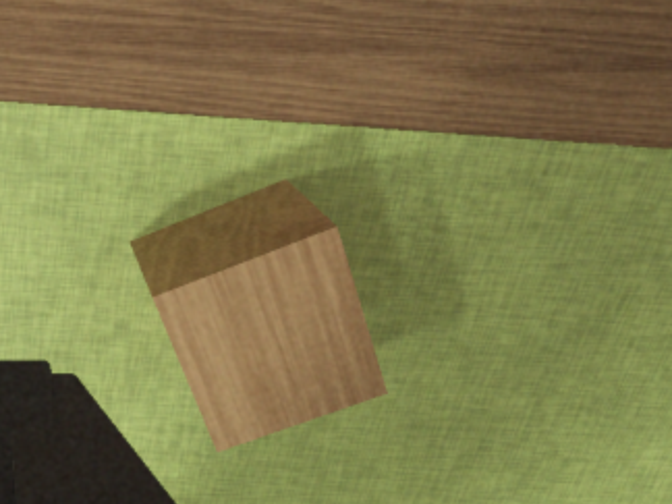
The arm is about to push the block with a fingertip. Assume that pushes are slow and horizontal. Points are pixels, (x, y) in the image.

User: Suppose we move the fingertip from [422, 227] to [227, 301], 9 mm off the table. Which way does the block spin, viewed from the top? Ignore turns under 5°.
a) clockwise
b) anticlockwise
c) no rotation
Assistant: c
